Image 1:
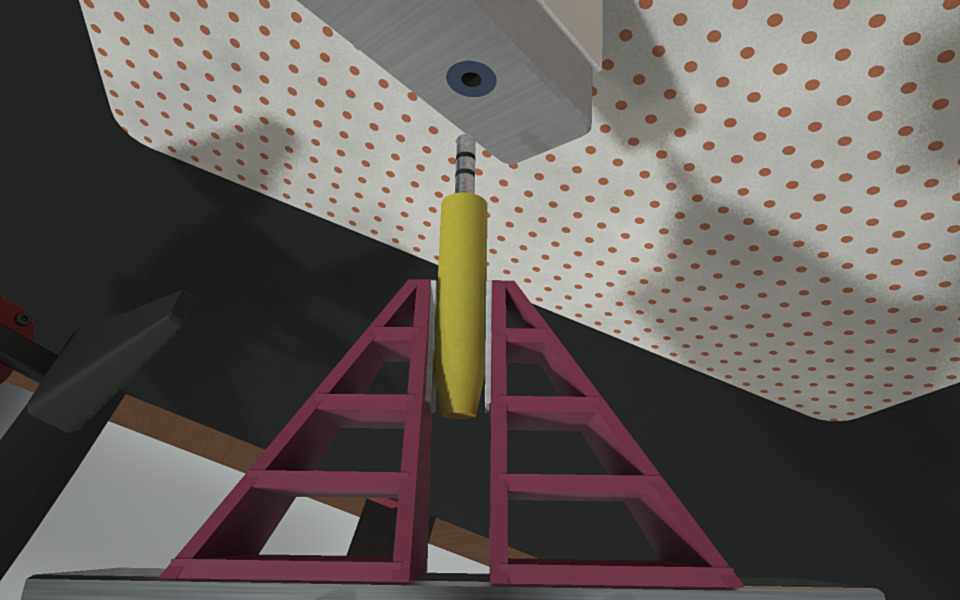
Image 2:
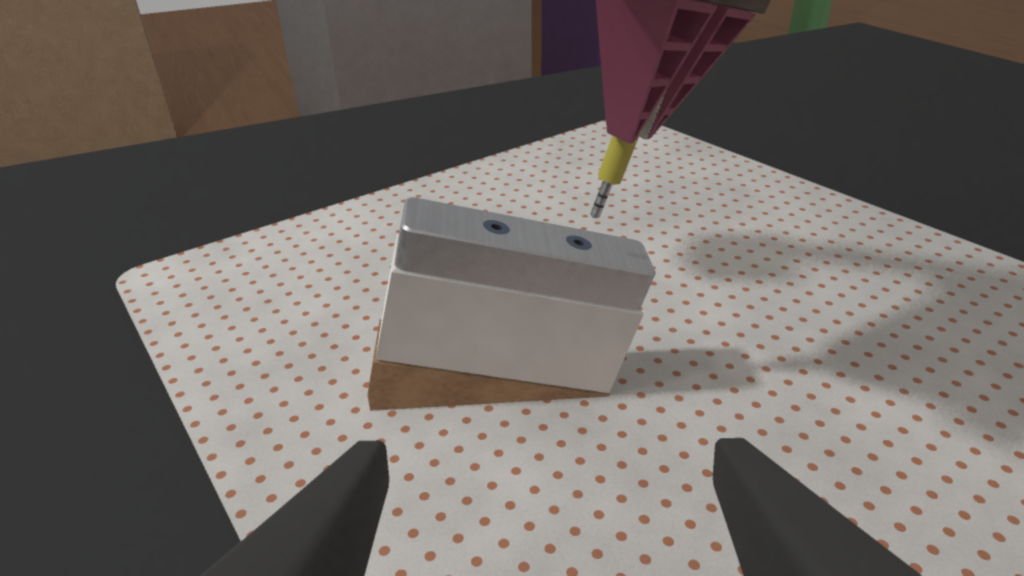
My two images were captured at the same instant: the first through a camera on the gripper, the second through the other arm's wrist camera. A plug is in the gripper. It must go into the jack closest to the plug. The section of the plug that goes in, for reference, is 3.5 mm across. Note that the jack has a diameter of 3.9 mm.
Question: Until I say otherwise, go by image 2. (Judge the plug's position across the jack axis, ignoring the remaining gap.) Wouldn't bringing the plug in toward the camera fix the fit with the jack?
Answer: No

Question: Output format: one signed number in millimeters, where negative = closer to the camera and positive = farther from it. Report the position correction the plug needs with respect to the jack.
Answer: 1

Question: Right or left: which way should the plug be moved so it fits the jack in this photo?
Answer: left

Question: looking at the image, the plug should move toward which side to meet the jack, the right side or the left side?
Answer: the left side

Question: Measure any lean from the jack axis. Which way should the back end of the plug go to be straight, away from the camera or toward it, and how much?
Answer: Toward the camera, 3.7 degrees.

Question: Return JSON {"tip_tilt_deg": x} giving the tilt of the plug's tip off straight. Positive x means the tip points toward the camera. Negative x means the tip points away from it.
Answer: {"tip_tilt_deg": 3.7}
